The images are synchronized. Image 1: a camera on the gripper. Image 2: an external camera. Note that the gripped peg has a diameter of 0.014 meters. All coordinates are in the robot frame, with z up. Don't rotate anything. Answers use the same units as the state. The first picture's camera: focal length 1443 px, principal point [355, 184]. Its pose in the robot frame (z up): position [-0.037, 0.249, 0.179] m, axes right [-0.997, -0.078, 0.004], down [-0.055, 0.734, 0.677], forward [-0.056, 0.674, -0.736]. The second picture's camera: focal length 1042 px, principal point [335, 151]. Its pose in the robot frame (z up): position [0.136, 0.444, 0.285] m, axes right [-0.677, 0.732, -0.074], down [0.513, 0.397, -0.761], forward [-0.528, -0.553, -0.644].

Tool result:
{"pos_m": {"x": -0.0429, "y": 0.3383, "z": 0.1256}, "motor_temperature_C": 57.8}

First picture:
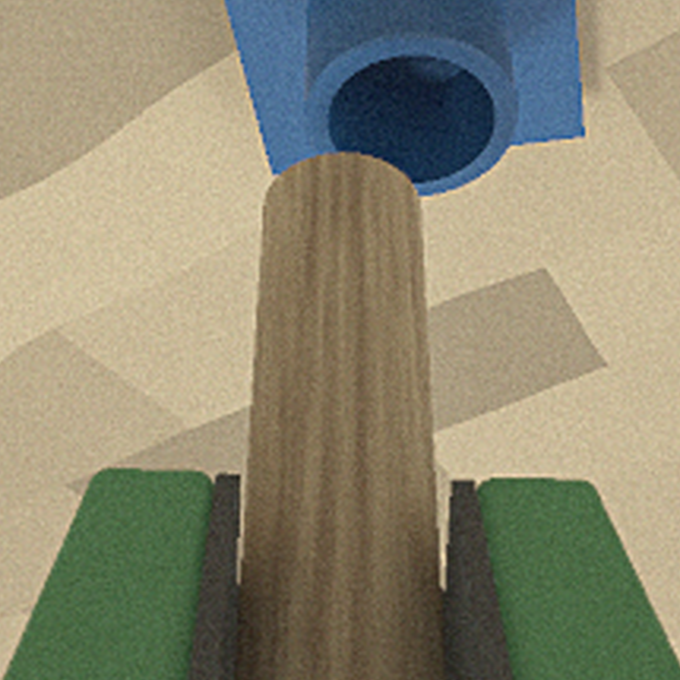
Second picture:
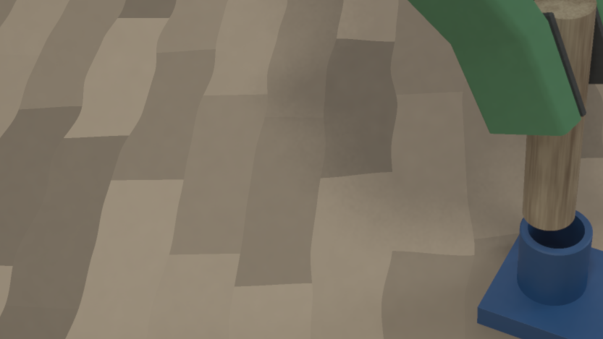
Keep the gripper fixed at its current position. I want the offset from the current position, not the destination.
{"x": 0.0000, "y": 0.0000, "z": 0.0000}
